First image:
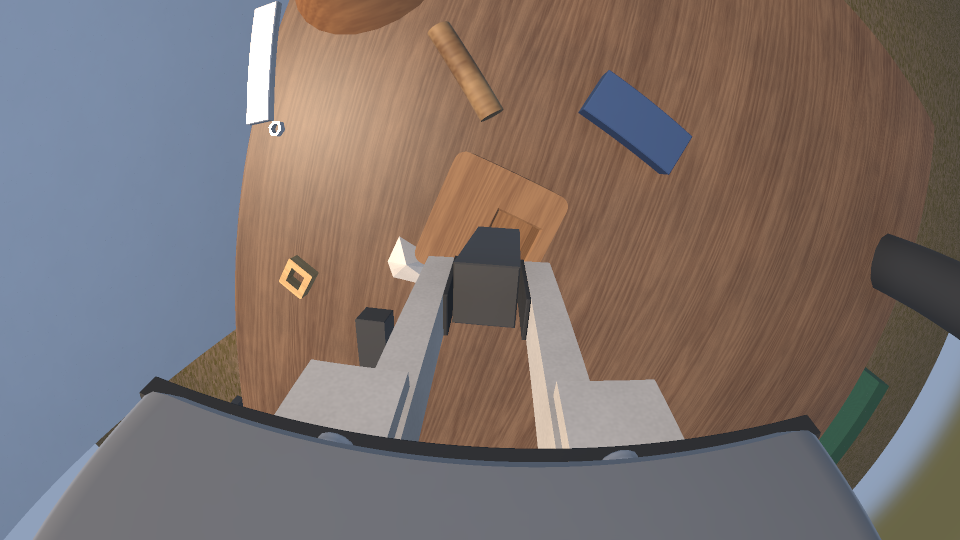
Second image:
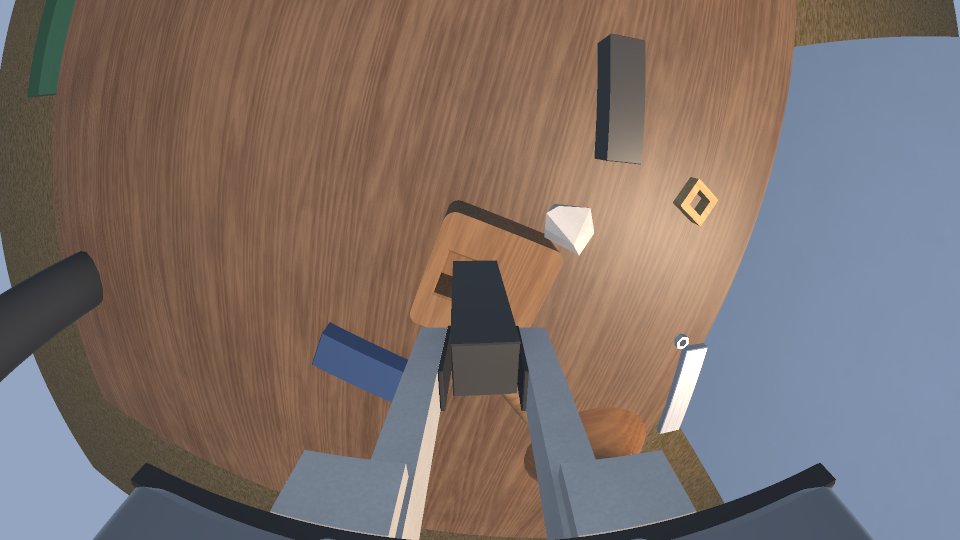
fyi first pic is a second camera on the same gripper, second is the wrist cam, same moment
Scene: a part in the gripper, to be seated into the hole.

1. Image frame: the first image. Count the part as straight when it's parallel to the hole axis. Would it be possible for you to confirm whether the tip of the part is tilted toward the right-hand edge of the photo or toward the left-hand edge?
It is tilted toward the right-hand edge.

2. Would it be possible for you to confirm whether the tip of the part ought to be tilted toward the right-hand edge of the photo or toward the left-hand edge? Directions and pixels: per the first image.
It ought to be tilted toward the left-hand edge.

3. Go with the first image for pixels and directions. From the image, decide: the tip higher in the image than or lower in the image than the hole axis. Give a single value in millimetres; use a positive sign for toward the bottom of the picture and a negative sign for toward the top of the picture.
2.4

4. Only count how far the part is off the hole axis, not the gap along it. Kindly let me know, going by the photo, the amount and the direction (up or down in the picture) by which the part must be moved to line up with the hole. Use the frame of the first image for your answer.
Up, 2.4 mm

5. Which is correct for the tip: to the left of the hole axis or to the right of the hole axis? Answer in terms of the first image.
Left

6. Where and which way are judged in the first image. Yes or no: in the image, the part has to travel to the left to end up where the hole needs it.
No

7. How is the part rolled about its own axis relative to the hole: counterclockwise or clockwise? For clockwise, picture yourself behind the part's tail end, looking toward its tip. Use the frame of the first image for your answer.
Counterclockwise

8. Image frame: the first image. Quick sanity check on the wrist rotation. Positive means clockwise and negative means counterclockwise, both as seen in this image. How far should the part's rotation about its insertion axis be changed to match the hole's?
22°
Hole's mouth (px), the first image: (509, 240)
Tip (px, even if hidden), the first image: (497, 247)
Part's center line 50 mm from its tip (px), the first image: (489, 279)
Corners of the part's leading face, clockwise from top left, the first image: (479, 227), (518, 230), (515, 267), (477, 264)
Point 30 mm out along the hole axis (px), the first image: (510, 256)
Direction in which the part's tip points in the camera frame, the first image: [0.10, -0.28, 0.95]
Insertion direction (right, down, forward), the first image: [0.06, -0.30, 0.95]
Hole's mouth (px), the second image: (463, 280)
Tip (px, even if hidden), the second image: (474, 280)
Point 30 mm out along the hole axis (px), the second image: (461, 310)
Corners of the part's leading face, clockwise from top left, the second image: (454, 261), (495, 260), (494, 297), (455, 299)
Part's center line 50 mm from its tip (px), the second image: (481, 340)
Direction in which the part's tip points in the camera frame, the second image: [-0.07, -0.38, 0.92]
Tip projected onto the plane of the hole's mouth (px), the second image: (474, 275)
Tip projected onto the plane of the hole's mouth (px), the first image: (498, 244)
